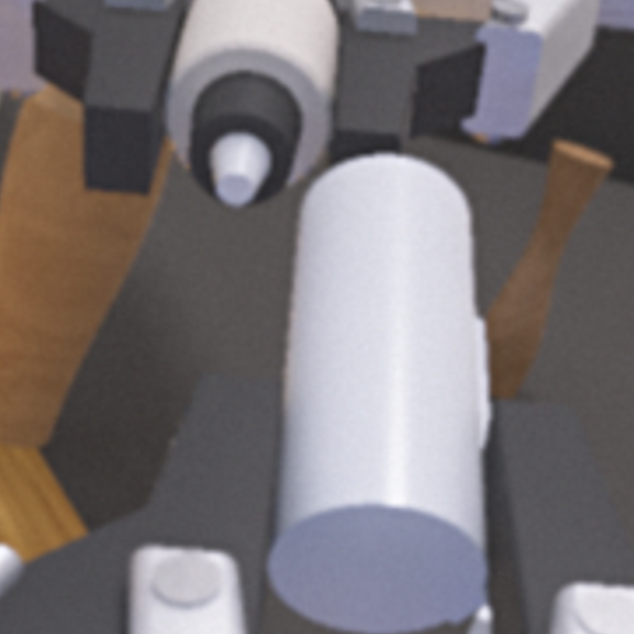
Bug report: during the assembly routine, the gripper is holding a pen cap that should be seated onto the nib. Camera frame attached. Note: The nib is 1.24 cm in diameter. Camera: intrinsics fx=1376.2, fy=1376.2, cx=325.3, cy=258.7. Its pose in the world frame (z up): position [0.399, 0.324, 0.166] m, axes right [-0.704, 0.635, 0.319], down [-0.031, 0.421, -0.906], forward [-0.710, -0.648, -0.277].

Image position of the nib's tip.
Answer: (235, 188)

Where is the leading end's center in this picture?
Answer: (384, 221)

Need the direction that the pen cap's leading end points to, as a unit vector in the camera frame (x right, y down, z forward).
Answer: [0.05, -0.66, 0.75]

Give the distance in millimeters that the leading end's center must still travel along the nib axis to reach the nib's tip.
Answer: 3.3 mm

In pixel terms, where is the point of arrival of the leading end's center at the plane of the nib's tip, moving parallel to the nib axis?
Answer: (384, 204)

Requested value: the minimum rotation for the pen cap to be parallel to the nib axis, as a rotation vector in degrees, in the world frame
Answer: [6, -5, -2]

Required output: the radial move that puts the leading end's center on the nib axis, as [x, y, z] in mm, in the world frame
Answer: [11.0, -10.0, -3.3]

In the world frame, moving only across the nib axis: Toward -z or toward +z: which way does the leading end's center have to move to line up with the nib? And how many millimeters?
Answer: -z, 3.3 mm

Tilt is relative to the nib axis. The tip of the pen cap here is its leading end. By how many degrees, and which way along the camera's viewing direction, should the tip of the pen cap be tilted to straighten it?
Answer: 8° away from the camera

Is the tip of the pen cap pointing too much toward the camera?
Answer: Yes
